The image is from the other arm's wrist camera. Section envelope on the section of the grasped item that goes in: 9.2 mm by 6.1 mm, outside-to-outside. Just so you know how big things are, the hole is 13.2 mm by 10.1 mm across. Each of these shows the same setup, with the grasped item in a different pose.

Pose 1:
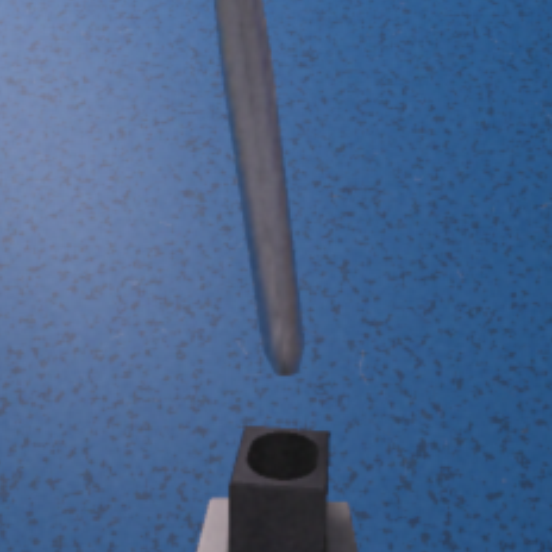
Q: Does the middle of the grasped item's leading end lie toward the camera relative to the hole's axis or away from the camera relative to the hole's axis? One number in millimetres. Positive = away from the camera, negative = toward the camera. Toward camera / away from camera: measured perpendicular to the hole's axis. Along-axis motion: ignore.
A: 8
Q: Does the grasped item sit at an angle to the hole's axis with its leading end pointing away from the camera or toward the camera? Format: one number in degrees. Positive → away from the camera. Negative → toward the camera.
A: 0
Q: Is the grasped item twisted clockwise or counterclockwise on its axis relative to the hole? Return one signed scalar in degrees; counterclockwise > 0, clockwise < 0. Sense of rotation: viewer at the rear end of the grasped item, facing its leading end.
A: 5
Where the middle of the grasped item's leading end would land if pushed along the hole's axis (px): (284, 427)

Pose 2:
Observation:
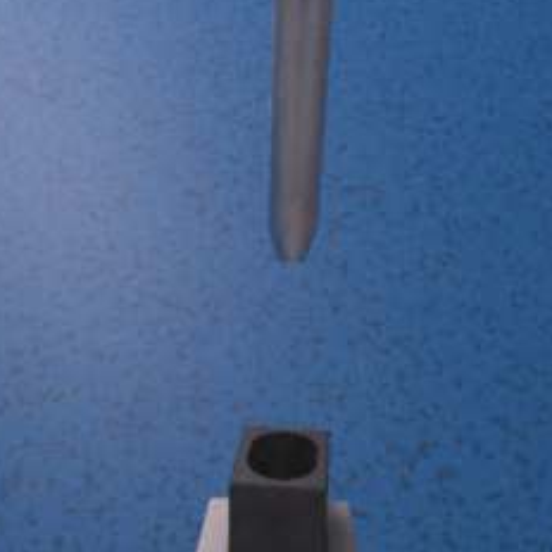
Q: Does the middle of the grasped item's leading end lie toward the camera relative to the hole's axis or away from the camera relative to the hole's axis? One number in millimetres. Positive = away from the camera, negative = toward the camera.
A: 2
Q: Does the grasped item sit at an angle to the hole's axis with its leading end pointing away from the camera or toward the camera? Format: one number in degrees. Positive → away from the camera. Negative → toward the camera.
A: 0
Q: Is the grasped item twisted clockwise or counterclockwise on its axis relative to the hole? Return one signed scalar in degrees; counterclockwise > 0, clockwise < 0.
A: 0
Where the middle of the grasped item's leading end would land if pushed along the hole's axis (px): (283, 447)

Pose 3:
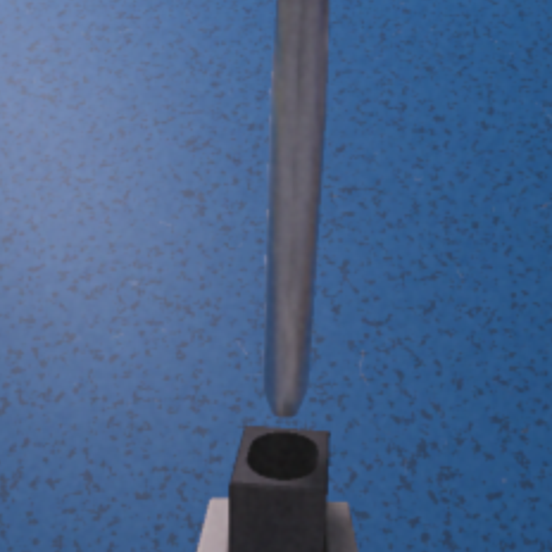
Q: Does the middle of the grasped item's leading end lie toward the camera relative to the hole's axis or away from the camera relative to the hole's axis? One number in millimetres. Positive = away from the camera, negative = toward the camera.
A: 0
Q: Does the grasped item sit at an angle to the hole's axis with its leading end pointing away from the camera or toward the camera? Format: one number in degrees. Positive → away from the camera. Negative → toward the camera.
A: 0
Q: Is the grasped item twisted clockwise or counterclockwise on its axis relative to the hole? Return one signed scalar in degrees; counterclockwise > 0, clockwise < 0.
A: 0
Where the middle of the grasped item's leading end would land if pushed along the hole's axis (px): (283, 454)

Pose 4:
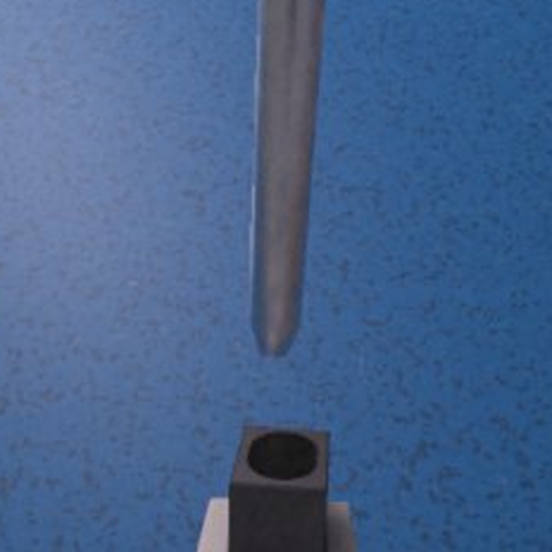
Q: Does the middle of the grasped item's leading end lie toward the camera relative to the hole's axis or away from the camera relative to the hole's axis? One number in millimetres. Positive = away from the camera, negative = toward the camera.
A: -4
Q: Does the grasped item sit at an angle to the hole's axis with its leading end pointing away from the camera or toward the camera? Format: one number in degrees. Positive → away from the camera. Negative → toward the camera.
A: 2
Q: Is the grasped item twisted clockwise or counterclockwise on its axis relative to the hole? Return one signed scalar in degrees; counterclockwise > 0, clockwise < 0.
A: 10
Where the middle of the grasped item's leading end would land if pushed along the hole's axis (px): (268, 468)

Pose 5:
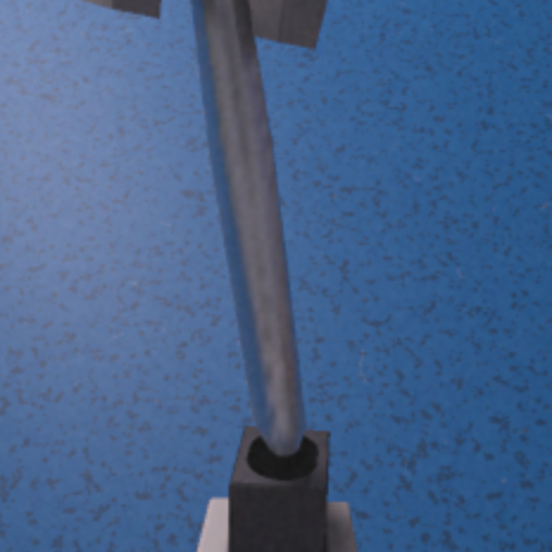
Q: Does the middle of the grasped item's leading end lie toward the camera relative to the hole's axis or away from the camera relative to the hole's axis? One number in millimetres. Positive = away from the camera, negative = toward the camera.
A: -3
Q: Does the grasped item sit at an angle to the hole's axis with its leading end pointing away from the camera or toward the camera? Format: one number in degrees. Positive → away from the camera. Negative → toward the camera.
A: 0
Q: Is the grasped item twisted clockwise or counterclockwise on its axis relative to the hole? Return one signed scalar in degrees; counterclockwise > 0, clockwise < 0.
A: 28
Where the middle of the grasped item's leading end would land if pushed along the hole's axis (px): (282, 465)

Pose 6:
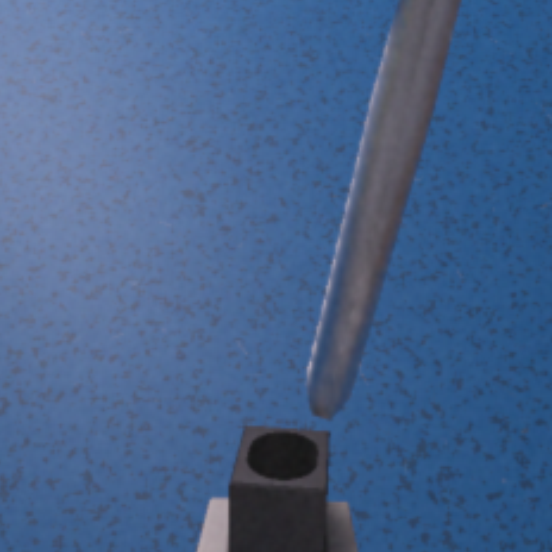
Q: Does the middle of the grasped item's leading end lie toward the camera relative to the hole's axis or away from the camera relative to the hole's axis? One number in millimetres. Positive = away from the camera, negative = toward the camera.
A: -1
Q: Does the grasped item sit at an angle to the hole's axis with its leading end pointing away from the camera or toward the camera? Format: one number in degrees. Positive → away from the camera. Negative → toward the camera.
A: 9
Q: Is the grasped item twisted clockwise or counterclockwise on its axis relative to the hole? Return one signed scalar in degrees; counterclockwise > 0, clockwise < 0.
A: 0
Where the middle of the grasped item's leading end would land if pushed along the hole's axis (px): (319, 459)

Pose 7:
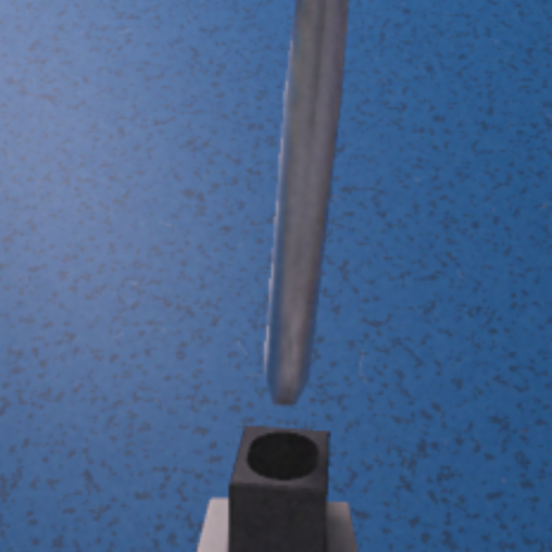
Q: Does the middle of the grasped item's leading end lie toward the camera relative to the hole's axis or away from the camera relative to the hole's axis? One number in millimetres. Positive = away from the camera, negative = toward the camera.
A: 2
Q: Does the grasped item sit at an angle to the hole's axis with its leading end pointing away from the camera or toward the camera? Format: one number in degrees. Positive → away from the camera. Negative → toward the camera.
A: 0
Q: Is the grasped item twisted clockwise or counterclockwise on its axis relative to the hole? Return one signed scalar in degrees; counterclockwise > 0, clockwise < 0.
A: 8
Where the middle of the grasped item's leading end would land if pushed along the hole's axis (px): (282, 446)

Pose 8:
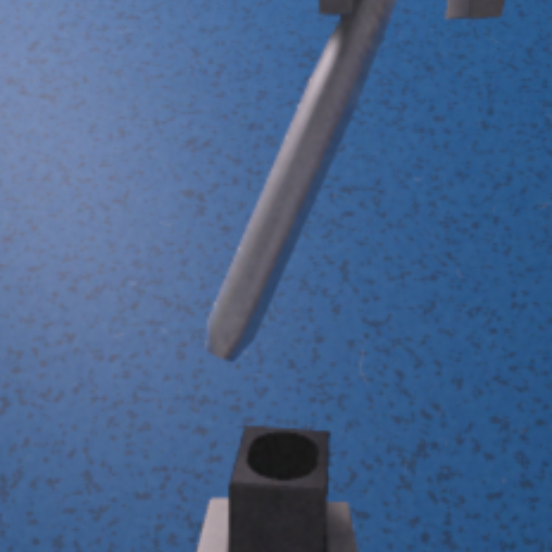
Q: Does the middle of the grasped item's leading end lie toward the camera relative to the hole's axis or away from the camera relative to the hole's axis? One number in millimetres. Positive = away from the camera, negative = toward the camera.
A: 8
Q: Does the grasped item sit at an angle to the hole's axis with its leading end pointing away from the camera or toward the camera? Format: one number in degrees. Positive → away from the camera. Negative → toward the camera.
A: -19
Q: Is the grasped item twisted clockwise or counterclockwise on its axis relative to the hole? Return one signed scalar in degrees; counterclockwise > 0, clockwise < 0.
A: -17
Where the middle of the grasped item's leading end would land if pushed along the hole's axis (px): (220, 427)
